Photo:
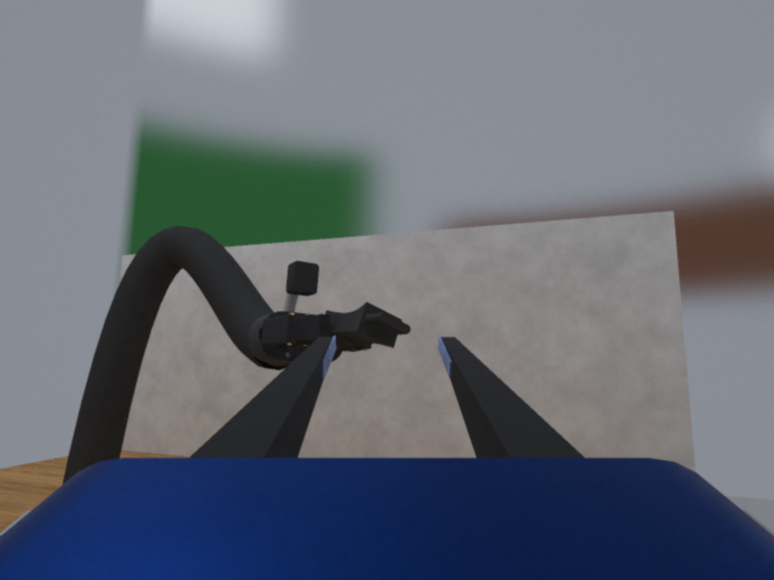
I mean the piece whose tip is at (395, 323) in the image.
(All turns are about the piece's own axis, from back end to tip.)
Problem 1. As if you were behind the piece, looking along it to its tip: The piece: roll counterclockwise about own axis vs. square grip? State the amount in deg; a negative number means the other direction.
17
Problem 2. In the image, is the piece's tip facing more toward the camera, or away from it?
toward
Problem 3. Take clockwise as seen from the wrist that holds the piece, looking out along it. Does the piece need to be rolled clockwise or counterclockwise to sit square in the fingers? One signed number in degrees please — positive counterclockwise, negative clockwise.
-17
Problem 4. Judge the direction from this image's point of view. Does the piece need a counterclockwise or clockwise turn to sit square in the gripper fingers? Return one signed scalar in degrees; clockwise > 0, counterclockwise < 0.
-17
